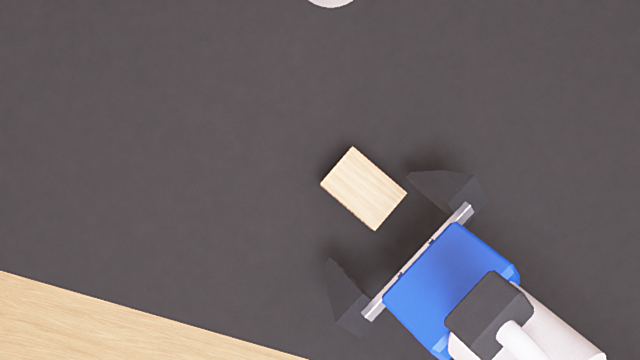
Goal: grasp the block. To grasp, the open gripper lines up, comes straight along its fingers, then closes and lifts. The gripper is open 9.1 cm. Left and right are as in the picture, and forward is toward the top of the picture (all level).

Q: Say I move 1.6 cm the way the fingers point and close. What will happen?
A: It's held firmly, and lifts cleanly.
